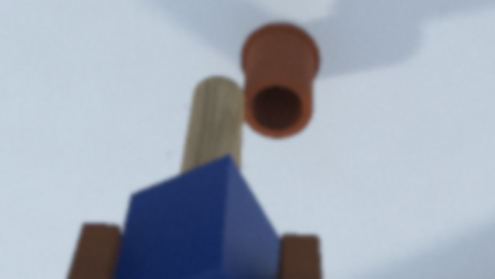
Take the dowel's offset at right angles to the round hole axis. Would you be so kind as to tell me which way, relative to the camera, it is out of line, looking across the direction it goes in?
Toward the camera
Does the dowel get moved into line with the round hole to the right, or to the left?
right
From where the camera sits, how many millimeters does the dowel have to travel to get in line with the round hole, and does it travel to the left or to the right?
14.7 mm, to the right
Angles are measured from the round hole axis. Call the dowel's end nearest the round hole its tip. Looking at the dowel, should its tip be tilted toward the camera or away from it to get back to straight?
toward
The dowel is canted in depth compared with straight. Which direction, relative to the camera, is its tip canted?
Away from the camera
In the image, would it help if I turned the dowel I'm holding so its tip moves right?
Yes
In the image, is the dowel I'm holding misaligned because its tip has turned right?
No
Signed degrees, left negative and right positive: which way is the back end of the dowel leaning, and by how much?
+2°
